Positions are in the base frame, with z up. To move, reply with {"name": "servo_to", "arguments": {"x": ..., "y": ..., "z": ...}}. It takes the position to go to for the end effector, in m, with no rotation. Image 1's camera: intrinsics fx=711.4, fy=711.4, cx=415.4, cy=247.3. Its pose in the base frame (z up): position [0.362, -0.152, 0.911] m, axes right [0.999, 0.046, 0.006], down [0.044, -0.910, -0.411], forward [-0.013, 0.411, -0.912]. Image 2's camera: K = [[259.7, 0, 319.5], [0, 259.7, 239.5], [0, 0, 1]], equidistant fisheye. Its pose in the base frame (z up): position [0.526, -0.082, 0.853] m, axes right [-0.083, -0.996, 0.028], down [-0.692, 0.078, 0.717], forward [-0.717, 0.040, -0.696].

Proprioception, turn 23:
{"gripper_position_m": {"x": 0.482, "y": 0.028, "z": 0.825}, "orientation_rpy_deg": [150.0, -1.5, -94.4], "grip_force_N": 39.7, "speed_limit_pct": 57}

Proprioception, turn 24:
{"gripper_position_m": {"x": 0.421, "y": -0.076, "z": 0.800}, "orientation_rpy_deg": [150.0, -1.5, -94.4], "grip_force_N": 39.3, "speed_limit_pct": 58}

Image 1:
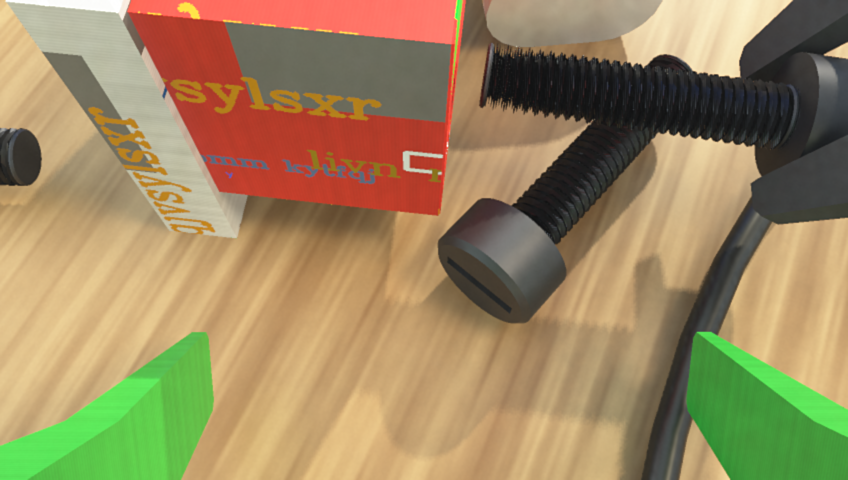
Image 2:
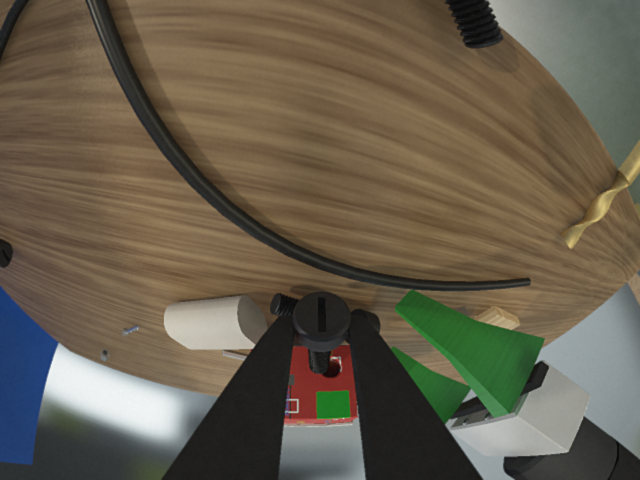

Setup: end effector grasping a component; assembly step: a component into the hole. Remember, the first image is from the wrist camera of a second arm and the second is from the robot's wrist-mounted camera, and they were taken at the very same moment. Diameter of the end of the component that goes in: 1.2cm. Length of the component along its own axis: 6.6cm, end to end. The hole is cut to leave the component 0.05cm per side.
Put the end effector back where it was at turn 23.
{"name": "servo_to", "arguments": {"x": 0.482, "y": 0.028, "z": 0.825}}
